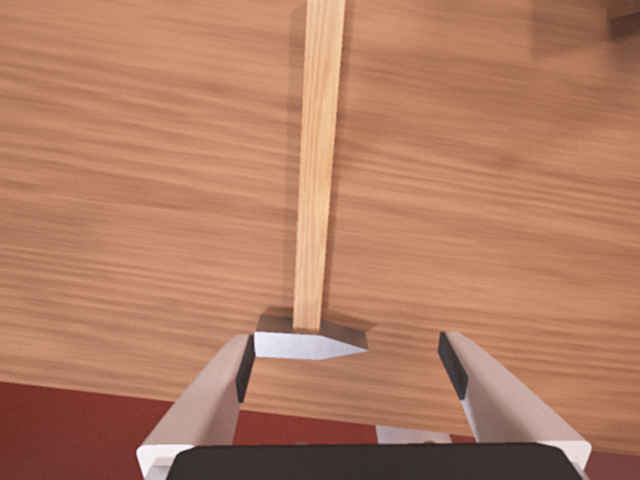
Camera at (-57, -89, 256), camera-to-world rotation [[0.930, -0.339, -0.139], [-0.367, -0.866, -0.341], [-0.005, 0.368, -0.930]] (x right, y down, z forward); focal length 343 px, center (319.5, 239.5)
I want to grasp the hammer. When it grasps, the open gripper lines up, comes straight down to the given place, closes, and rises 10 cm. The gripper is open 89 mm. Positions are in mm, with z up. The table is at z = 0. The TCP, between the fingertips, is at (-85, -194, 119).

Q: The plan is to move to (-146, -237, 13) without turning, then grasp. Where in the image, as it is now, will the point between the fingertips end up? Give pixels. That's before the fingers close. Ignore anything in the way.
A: (287, 322)

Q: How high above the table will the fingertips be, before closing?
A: 13 mm

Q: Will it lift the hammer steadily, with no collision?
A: Yes
